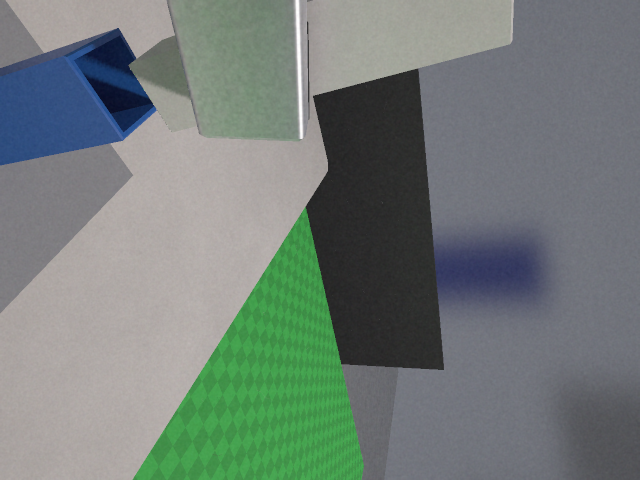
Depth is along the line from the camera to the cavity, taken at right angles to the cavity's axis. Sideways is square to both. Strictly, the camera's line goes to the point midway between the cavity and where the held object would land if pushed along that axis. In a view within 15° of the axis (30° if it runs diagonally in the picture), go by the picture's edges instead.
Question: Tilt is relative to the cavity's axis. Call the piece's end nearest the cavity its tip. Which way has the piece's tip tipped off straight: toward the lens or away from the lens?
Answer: Toward the lens, by 3°.

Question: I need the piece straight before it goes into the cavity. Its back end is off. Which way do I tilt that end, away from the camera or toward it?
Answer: Toward the camera.

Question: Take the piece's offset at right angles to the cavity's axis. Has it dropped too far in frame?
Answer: Yes

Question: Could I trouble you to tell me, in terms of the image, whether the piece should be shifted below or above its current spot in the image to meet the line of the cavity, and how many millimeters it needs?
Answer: Above, 3 mm

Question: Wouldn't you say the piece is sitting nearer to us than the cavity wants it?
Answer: No

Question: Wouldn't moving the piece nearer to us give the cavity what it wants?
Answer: Yes

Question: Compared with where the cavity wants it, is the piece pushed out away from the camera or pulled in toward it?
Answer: Pushed out

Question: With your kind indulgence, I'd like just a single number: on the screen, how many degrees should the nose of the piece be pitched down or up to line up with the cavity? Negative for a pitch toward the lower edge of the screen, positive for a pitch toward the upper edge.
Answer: +2°

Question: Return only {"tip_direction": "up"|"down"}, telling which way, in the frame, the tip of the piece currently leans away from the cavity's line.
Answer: {"tip_direction": "down"}
